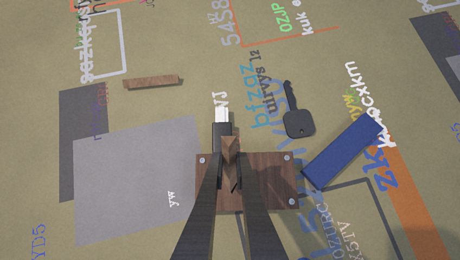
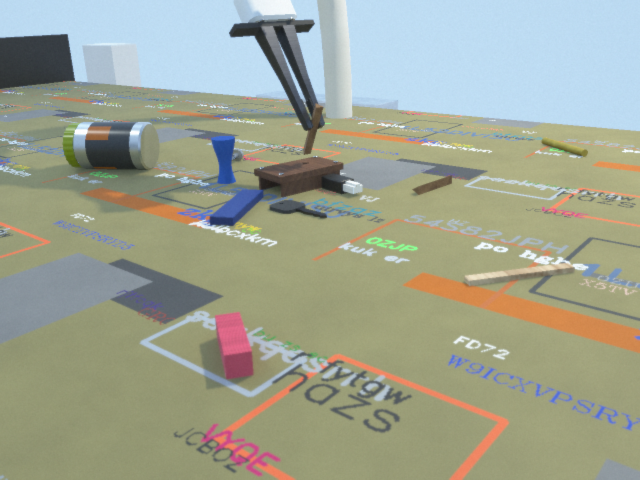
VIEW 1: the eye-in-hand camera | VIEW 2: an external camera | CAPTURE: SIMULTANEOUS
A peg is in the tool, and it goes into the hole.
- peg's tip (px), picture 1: (230, 185)
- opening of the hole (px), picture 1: (231, 186)
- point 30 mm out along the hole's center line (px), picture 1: (231, 184)
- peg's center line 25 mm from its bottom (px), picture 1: (229, 167)
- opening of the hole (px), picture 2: (305, 163)
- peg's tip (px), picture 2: (305, 152)
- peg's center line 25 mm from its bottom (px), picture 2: (311, 131)
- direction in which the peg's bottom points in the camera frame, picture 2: [-0.24, 0.74, 0.62]
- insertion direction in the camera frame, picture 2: [0.03, 0.94, 0.35]
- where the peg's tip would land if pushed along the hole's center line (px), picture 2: (306, 163)
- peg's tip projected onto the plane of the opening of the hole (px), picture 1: (230, 186)

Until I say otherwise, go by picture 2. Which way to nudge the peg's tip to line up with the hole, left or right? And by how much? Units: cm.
0.09 cm left

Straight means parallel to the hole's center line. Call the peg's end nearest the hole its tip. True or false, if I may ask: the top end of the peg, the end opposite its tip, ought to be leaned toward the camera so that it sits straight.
False

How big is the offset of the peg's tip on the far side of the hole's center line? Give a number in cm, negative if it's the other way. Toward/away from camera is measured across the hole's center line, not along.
0.07

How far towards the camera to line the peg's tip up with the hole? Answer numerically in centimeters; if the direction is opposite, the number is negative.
0.07

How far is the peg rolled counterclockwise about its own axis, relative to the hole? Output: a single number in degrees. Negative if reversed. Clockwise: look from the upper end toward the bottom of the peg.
-2

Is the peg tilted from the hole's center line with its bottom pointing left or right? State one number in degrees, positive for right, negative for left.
-15

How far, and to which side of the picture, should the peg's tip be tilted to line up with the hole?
15° to the right
